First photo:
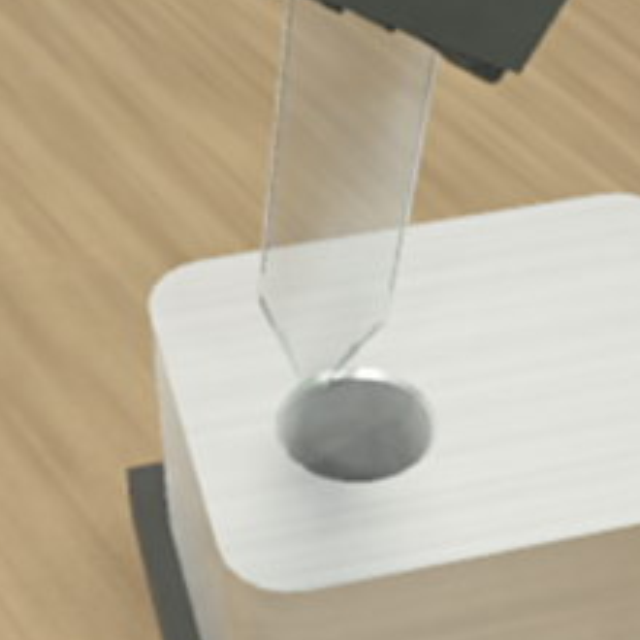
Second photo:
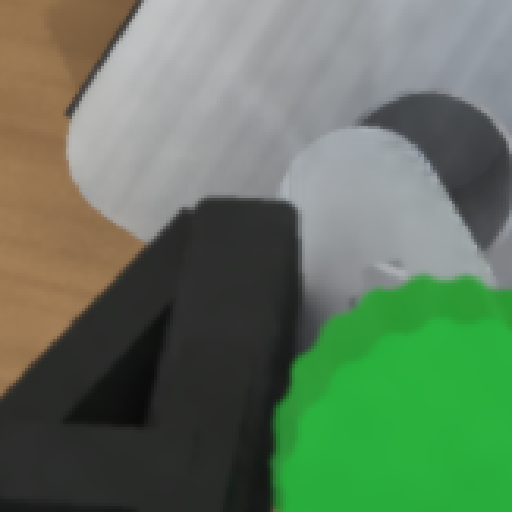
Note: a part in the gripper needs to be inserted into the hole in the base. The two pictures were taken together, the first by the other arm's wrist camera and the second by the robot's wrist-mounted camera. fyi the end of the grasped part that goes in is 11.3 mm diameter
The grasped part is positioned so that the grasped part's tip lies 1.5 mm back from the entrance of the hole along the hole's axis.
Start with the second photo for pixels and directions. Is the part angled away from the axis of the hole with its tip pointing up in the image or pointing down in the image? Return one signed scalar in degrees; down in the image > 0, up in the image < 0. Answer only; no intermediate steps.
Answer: 1
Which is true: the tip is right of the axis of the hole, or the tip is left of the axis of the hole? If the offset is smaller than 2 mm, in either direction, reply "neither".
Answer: left
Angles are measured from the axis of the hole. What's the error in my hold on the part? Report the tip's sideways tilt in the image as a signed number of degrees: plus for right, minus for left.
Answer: -8°
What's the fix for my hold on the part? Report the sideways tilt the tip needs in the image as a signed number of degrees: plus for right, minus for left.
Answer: 8°
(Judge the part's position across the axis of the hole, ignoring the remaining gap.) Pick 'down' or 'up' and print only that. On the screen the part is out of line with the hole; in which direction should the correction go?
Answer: down
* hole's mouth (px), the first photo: [356, 424]
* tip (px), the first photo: [313, 377]
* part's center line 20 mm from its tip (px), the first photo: [337, 209]
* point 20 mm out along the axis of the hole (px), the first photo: [358, 243]
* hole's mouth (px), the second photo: [427, 184]
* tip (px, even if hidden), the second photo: [349, 180]
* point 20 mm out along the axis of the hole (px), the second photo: [420, 252]
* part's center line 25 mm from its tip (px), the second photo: [377, 265]
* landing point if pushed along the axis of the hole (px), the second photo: [350, 176]
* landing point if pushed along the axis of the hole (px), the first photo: [313, 389]
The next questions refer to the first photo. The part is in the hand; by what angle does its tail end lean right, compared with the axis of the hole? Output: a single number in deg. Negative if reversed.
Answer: 6
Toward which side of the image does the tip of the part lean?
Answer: Left
